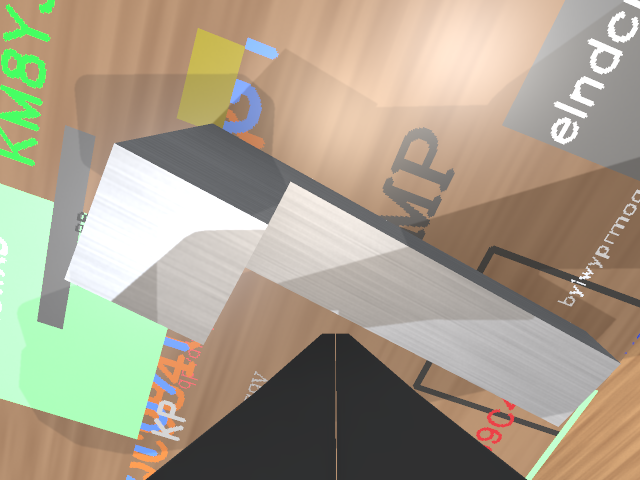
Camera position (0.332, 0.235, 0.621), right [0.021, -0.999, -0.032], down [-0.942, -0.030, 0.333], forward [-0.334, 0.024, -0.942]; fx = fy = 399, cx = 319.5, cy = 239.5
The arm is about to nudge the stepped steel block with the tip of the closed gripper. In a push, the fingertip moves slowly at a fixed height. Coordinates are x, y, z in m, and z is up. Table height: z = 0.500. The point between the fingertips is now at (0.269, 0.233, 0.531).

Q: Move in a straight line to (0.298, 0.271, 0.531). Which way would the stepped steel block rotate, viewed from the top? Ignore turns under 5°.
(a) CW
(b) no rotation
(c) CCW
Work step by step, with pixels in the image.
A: The push goes from (335, 349) to (182, 244).
In the image, it goes mostly left.
The center of mass is at (347, 267). Projected to the push's height, it's at (348, 289).
The push's line passes below the center of mass.
Pushing left, below the center of mass, turns it clockwise.
Answer: a

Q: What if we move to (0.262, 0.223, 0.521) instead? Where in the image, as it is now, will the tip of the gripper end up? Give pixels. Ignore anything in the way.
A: (366, 352)

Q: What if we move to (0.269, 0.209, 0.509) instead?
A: (411, 310)

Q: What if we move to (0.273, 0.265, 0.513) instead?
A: (230, 300)

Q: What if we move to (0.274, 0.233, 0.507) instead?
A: (335, 290)

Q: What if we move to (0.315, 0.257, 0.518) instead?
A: (246, 168)

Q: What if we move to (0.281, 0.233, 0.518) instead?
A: (336, 287)
